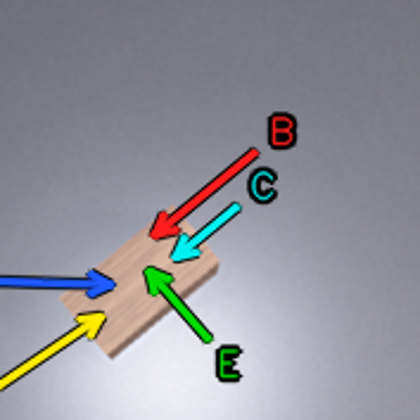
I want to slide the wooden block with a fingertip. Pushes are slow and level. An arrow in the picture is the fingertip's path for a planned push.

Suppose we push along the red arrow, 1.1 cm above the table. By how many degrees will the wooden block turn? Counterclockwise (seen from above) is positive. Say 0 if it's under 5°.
9
